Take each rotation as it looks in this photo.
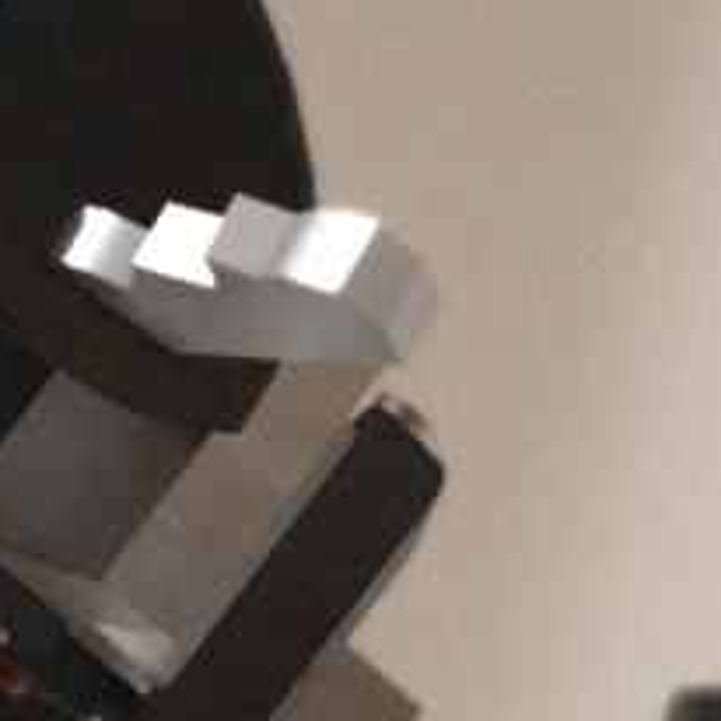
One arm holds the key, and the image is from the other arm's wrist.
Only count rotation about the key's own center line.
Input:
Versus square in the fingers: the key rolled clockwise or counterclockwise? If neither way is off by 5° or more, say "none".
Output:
Counterclockwise

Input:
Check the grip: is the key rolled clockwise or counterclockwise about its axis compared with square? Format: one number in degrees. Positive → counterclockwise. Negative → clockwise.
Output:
+6
